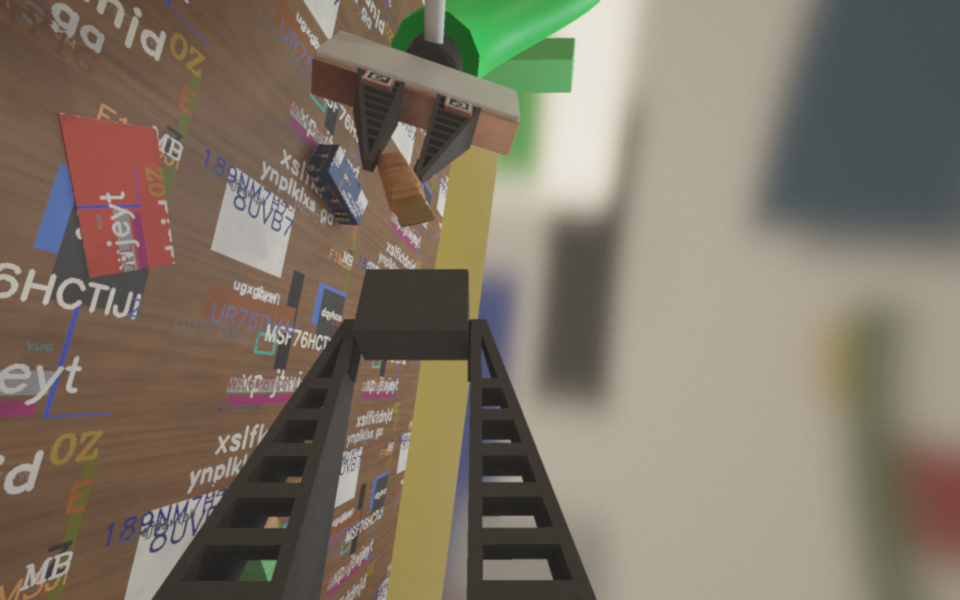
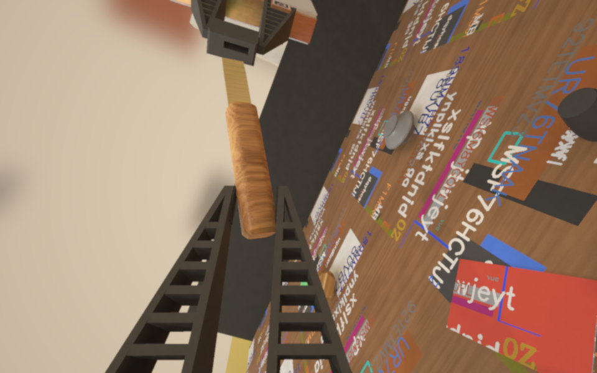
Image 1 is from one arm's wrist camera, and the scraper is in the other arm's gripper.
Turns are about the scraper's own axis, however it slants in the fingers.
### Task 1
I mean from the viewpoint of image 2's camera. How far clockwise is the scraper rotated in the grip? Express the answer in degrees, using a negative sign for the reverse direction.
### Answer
25

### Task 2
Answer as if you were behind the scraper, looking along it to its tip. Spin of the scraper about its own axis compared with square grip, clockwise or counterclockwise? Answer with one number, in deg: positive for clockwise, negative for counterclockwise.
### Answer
25

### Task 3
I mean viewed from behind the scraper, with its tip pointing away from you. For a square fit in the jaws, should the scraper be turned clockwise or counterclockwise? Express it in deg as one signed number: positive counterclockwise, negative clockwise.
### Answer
25
